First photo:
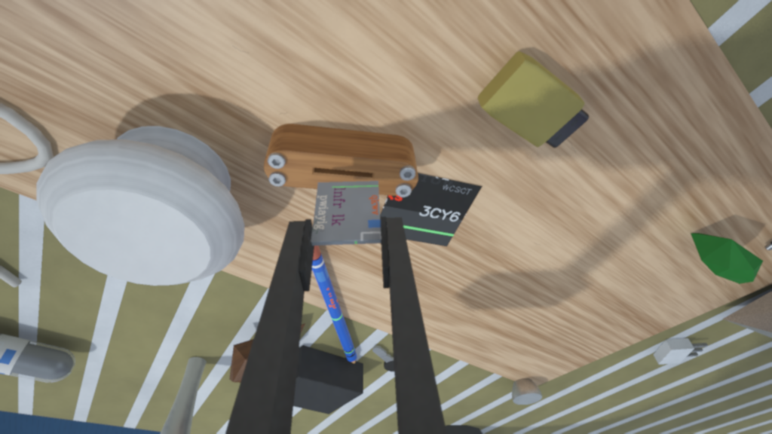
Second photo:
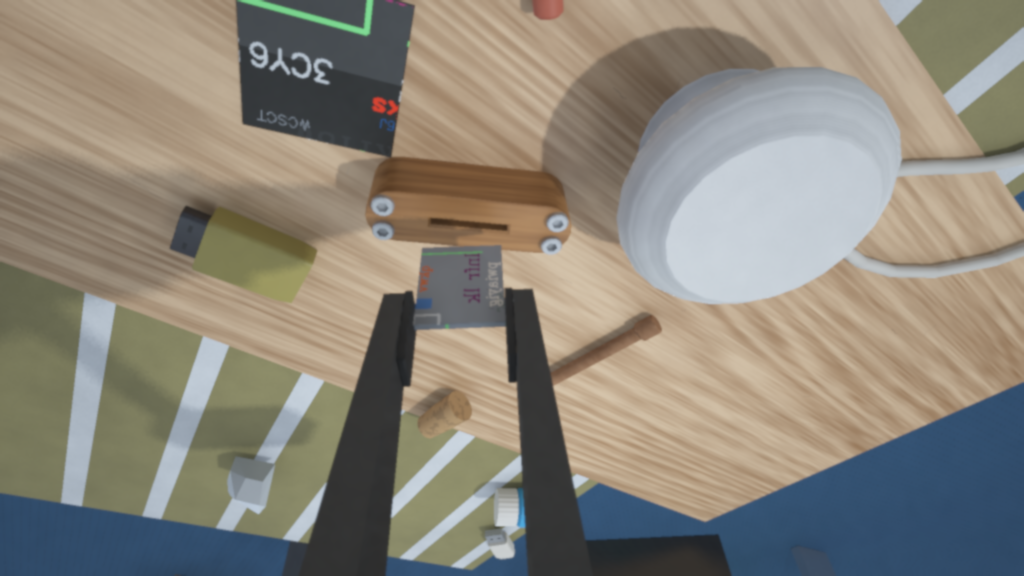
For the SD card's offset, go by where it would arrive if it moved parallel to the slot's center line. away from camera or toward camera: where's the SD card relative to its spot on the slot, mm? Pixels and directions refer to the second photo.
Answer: away from camera, 2.1 mm
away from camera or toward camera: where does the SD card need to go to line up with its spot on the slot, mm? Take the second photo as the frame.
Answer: toward camera, 2.1 mm
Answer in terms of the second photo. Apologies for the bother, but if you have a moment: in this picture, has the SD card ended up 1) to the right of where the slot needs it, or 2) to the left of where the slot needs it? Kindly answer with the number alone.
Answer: 2
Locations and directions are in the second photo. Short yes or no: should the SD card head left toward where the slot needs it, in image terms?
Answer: No
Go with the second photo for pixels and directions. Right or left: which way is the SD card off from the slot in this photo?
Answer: It's off to the left.
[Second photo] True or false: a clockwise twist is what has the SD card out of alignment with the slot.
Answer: False
